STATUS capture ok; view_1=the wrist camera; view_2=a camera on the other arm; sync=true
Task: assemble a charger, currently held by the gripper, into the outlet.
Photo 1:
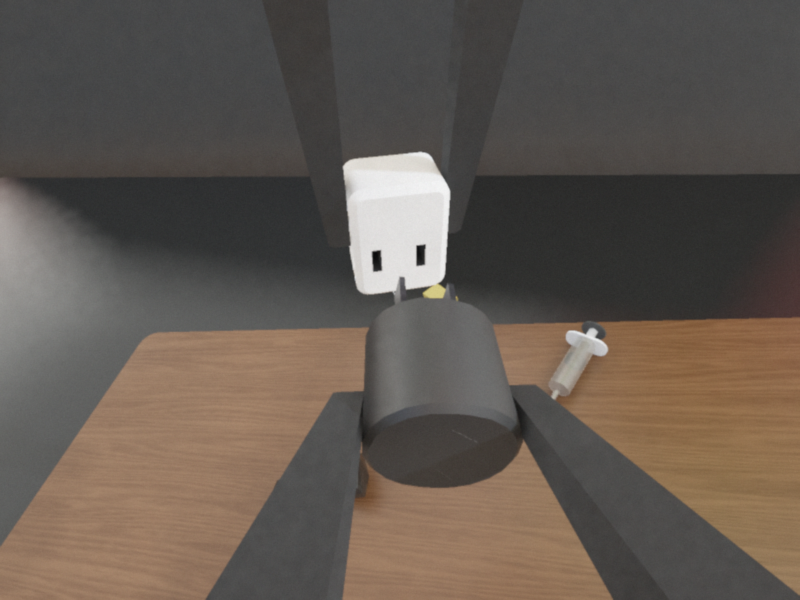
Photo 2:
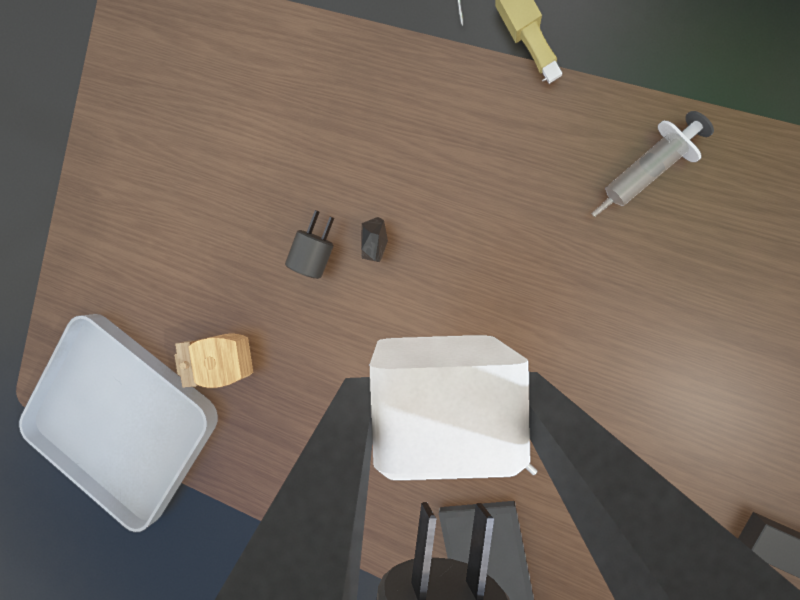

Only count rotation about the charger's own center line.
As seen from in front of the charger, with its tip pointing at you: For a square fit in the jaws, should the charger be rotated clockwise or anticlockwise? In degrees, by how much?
Clockwise, 13°
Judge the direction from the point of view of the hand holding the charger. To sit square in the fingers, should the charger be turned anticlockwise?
Yes
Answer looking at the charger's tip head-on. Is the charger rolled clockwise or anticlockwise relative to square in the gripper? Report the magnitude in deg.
Anticlockwise, 13°
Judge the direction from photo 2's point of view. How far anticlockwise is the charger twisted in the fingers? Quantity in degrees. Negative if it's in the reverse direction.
13
